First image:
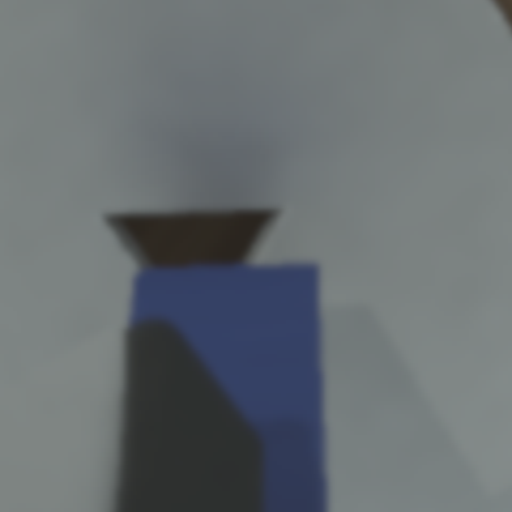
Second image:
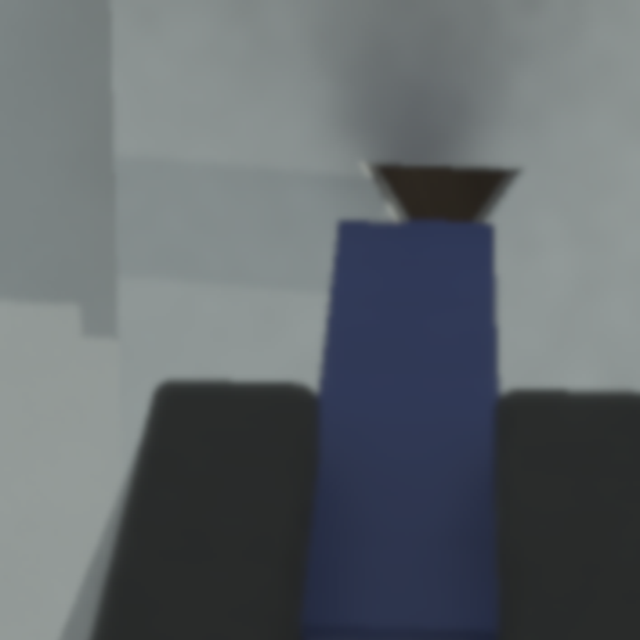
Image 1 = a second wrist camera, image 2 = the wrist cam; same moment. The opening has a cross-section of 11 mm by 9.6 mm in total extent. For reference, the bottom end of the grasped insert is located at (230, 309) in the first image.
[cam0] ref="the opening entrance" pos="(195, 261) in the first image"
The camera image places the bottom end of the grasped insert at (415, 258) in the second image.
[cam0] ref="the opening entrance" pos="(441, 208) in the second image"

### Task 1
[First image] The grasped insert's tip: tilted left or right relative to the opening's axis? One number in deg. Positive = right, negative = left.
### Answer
0

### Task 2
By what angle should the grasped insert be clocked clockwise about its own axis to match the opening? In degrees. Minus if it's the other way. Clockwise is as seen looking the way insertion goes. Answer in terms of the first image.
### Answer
1

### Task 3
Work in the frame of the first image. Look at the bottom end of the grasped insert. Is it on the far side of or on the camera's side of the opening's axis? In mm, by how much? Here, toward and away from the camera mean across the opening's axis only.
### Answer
Far side, 0.5 mm

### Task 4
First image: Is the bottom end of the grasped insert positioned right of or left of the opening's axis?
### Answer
Right

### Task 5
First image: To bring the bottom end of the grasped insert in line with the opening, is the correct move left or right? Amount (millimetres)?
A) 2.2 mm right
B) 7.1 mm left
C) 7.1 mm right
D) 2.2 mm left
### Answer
D
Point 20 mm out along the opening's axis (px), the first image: (182, 458)
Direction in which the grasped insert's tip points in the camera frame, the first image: [0.04, -0.27, 0.96]
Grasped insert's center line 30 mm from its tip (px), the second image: (403, 554)
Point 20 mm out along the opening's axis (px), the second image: (439, 374)
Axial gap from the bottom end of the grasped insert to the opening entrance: 4.4 mm
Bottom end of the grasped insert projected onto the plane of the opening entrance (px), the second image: (417, 225)
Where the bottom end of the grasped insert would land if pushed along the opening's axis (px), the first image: (231, 271)
